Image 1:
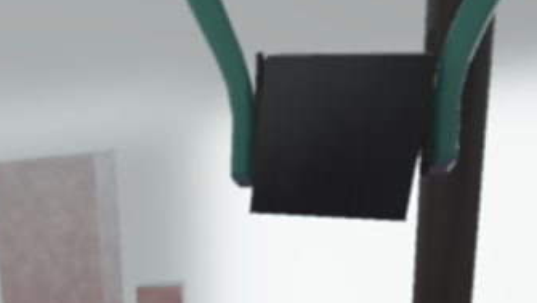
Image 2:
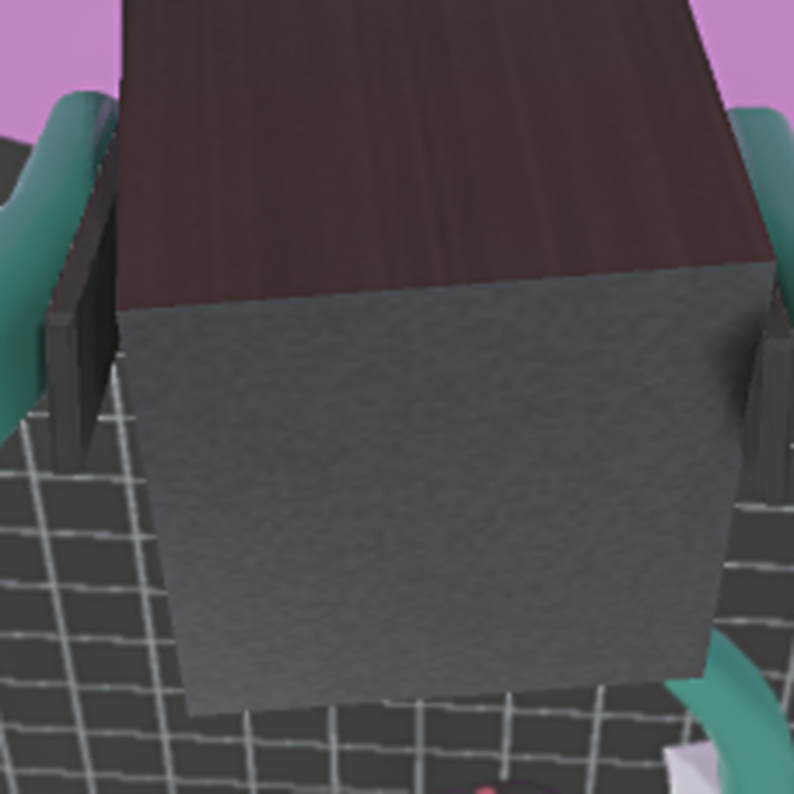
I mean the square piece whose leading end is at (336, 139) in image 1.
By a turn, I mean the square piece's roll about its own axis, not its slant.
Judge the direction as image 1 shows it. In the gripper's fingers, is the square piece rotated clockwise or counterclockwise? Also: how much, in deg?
Clockwise, 7 deg
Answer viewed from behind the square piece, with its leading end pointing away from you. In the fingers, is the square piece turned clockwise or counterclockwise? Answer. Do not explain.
Counterclockwise
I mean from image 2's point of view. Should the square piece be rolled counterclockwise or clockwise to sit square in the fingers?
Clockwise
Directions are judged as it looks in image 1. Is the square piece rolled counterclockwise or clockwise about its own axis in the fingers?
Clockwise
